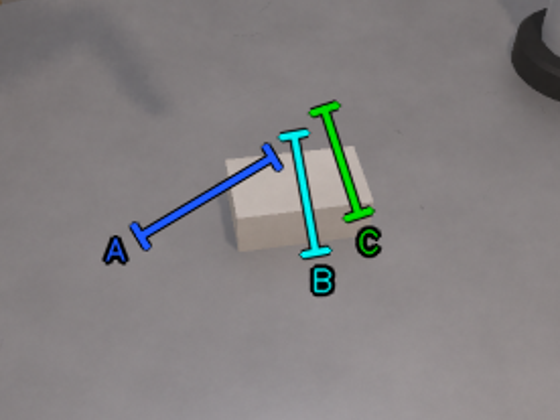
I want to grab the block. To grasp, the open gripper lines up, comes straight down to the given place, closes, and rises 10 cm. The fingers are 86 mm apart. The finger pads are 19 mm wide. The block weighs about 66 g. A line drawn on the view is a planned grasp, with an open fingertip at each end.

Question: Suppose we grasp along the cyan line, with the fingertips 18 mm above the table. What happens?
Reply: It's held firmly, and lifts cleanly.
